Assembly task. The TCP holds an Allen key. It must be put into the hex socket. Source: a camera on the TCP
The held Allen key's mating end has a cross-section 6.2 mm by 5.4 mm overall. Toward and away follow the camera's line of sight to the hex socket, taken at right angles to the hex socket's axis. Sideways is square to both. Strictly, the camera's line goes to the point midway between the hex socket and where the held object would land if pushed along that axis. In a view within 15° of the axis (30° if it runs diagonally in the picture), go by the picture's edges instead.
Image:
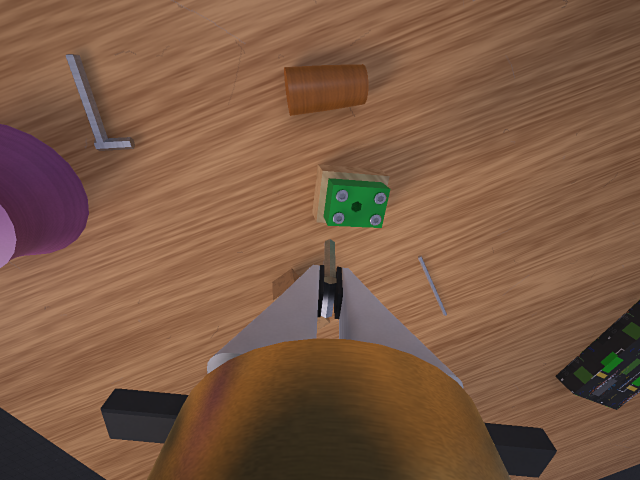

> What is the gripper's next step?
Tilt the Allen key's tail end 9° right and 7° away from the camera, pivoting on its tip. Move the Allen key 23 mm right and 5 mm towards the camera. Then push it straight in.
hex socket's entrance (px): (356, 207)
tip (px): (329, 243)
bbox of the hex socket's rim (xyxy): [351, 201, 361, 212]
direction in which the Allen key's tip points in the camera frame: [0.03, -0.42, 0.91]
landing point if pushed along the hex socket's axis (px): (325, 234)
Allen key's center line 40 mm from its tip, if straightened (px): (347, 286)
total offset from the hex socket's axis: 24 mm
